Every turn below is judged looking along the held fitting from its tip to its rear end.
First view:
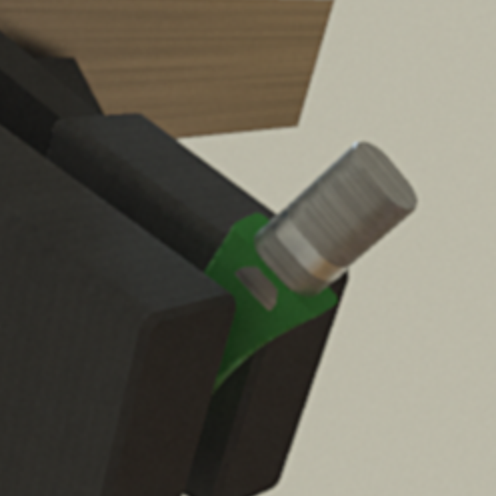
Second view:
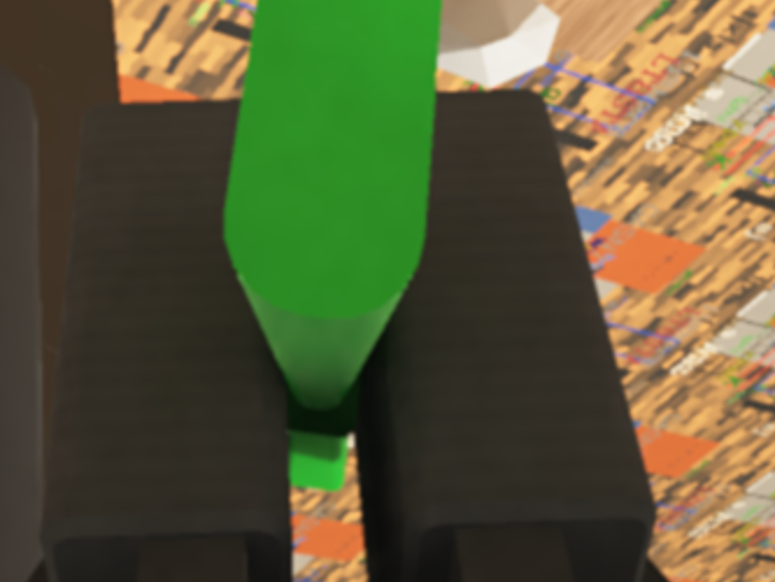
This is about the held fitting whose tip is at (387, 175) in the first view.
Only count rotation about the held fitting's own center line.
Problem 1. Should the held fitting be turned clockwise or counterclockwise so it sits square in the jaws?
clockwise

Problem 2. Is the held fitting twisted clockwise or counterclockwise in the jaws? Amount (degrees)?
10.0° counterclockwise

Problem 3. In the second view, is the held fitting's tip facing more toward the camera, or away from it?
away
